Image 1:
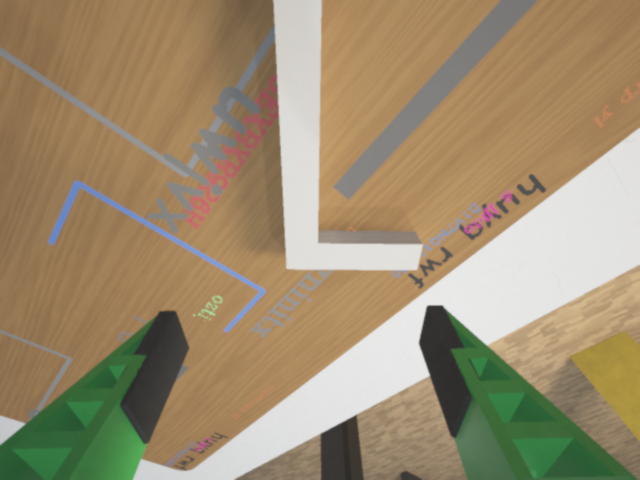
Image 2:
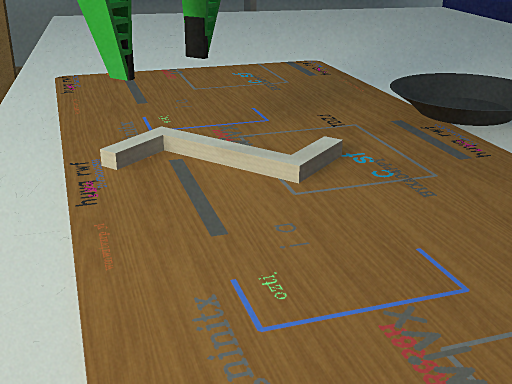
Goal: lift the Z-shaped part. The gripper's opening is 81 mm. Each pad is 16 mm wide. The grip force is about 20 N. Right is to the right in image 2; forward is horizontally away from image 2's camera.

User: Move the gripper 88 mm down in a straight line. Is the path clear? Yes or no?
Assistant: No
